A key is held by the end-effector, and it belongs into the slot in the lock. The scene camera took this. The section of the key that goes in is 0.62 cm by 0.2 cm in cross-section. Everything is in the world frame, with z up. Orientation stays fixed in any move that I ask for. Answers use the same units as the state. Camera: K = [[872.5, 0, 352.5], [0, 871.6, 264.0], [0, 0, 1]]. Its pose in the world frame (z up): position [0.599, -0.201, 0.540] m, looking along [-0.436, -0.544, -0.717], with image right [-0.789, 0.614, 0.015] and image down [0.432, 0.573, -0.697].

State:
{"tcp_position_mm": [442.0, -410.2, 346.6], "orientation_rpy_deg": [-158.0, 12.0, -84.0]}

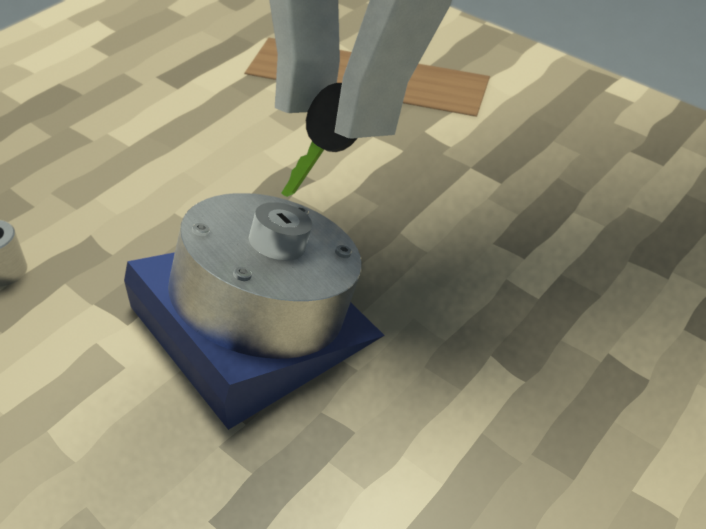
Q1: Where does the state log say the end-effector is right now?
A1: [442.0, -410.2, 346.6]

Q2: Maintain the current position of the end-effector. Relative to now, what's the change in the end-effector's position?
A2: [0.0, 0.0, 0.0]

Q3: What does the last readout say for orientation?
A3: [-158.0, 12.0, -84.0]

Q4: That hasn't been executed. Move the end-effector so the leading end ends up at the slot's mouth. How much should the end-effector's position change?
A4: [2.5, 3.0, -8.4]
